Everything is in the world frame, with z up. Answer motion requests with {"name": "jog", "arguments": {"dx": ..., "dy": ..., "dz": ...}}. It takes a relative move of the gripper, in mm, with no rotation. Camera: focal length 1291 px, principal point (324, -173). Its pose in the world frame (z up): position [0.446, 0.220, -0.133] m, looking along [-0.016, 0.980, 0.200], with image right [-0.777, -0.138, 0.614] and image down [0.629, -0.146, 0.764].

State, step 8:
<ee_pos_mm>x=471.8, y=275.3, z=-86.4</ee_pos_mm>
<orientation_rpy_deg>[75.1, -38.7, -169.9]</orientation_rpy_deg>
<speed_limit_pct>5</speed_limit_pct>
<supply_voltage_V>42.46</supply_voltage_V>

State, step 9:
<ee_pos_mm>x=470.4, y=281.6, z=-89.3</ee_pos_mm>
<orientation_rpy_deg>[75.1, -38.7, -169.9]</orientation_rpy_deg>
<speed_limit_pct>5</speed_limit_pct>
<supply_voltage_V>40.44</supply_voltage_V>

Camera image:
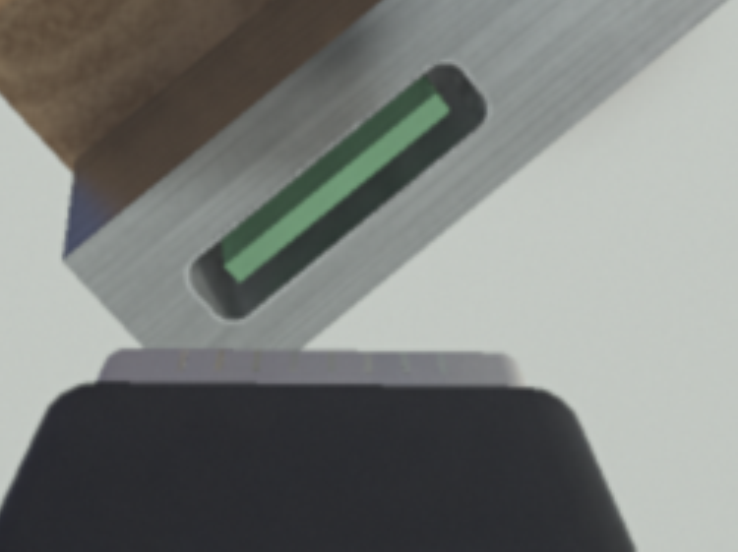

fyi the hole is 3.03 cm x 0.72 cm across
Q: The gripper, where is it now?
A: x=470.4, y=281.6, z=-89.3

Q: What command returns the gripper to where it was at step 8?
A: {"name": "jog", "arguments": {"dx": 1.4, "dy": -6.3, "dz": 2.9}}

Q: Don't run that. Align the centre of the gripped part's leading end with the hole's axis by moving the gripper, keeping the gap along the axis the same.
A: {"name": "jog", "arguments": {"dx": -7.4, "dy": 0.0, "dz": -0.8}}
